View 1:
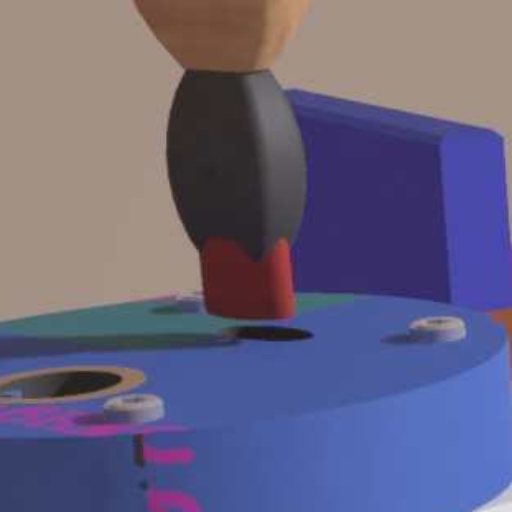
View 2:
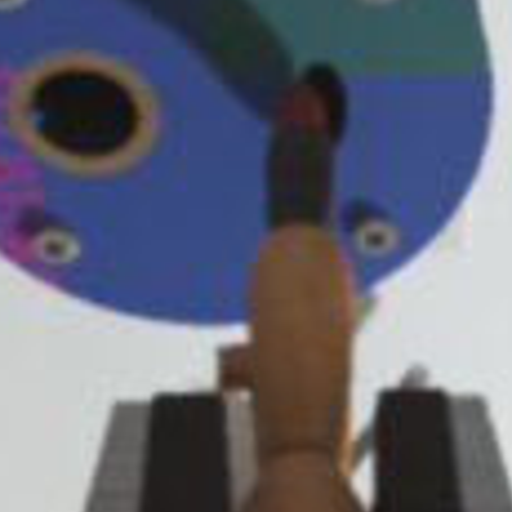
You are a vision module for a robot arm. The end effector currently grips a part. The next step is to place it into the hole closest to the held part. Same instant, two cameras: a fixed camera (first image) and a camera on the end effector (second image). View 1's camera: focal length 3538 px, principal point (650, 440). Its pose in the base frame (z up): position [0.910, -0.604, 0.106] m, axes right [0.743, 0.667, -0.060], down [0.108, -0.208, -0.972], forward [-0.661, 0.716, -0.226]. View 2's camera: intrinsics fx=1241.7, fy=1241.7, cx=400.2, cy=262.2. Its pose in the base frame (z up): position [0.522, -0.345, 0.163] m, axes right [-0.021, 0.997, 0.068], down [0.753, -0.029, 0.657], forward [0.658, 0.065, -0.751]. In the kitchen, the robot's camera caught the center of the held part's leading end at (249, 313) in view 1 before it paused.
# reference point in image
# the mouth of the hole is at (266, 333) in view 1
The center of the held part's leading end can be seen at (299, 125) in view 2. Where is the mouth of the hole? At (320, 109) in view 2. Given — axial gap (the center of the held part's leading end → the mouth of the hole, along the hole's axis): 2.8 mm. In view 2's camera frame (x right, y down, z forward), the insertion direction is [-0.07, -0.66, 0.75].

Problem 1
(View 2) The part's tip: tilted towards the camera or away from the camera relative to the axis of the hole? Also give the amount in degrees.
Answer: 0°
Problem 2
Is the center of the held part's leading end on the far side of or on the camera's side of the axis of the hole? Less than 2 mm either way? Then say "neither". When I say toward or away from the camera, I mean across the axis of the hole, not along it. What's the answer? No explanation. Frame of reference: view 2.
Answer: neither
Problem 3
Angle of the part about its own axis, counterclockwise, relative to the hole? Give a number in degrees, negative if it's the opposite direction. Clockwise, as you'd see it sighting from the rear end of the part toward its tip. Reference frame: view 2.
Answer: -1
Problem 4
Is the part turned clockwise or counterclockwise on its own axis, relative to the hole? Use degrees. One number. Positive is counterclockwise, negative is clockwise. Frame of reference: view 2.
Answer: -1
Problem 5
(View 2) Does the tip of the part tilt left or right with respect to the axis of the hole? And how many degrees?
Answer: 0°
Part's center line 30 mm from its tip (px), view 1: (224, 48)
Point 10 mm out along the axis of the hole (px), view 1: (258, 246)
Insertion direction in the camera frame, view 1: [0.06, 0.97, 0.23]
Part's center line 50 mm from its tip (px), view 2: (302, 423)
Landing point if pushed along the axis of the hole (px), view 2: (299, 113)
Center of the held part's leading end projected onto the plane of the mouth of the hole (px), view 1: (251, 338)
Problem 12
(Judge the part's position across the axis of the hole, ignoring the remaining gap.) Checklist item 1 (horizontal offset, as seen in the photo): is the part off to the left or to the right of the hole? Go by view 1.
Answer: Left
